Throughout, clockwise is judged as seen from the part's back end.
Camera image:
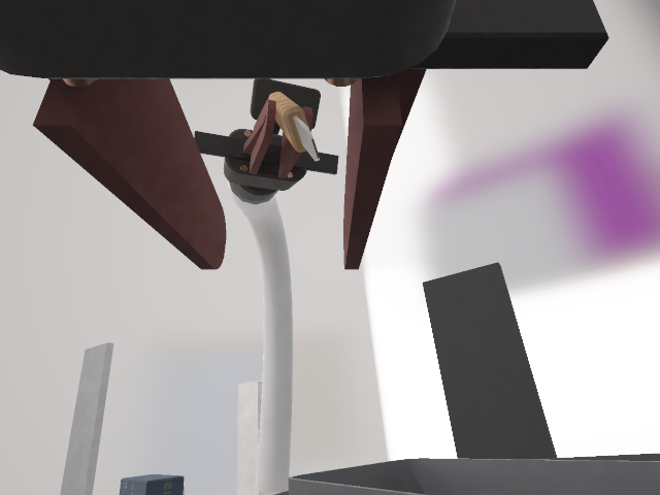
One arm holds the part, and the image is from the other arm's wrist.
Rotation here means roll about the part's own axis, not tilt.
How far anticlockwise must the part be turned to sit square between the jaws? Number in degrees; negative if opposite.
29.8

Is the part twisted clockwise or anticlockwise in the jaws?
Clockwise

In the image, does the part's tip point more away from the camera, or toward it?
Toward
